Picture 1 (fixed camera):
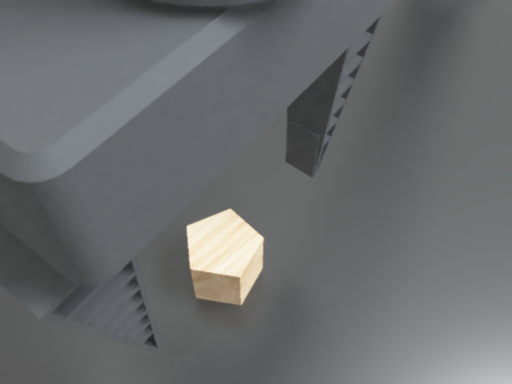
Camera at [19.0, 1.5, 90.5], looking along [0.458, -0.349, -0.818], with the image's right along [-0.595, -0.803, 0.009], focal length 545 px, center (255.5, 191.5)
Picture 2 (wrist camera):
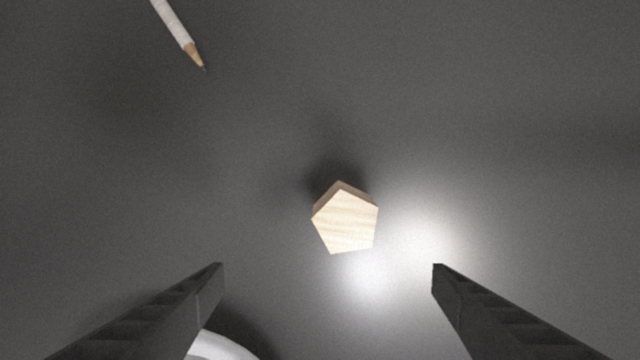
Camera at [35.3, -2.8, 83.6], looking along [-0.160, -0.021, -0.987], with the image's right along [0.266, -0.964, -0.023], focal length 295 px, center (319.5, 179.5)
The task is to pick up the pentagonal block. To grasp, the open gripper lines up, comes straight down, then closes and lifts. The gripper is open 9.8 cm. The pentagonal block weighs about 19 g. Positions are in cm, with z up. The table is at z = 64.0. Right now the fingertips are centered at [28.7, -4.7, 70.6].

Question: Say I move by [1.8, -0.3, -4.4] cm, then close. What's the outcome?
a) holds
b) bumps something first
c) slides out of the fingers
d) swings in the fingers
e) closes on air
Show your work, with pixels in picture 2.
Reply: Open fingertips: [259, 218] and [420, 218]
Their height above the table: 2.2 cm
Way in: clear.
The fingers overlap it by 1.1 cm from their tips.
Width at the pads: 3.7 cm
Once gripped, the pads press on it head-on.
Weight: about 19 g
Center of mass: [344, 215], 0.1 cm horizontally from the middle of where it's gripped
The pads can hold that.
Answer: a

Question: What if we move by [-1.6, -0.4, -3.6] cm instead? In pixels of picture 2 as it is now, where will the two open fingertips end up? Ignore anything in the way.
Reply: [246, 273] and [408, 273]
